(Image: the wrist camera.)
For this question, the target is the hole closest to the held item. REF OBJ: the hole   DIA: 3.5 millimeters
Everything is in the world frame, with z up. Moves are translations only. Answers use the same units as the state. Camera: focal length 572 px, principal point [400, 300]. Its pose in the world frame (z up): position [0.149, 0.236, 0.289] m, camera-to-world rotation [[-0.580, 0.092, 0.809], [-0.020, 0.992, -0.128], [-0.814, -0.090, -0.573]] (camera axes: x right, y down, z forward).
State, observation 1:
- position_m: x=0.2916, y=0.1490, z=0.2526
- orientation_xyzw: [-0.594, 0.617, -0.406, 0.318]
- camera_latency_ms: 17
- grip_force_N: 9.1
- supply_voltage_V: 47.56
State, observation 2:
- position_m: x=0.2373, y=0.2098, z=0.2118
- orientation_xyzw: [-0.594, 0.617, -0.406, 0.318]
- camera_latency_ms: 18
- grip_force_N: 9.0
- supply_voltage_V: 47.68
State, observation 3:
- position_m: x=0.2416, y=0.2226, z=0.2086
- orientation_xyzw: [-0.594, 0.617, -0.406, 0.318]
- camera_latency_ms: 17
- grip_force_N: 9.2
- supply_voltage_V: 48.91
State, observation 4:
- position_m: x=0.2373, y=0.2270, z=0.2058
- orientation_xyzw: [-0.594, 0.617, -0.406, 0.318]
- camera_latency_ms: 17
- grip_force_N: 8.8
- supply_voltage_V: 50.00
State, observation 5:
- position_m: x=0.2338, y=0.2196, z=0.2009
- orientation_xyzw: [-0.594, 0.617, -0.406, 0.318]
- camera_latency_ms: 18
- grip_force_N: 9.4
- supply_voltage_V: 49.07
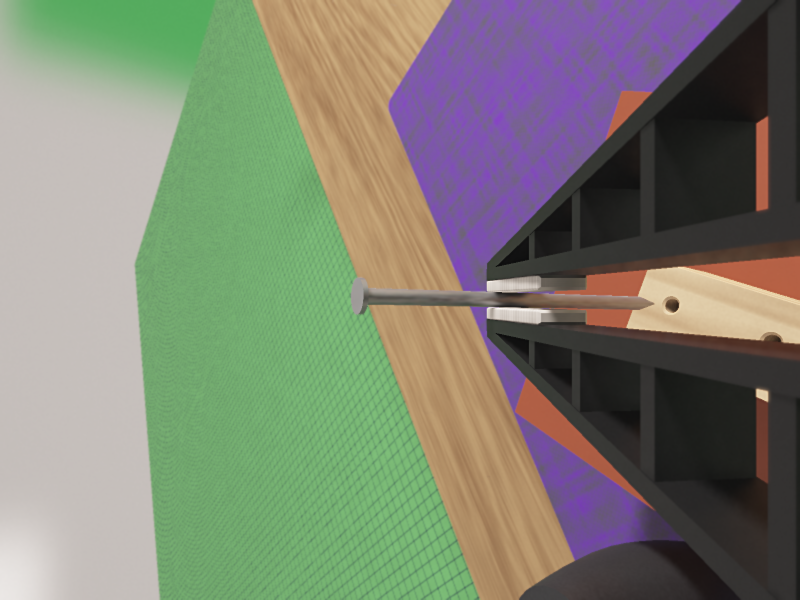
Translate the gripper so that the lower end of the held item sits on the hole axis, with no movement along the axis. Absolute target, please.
x=0.2338, y=0.2195, z=0.2009

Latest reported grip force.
9.4 N
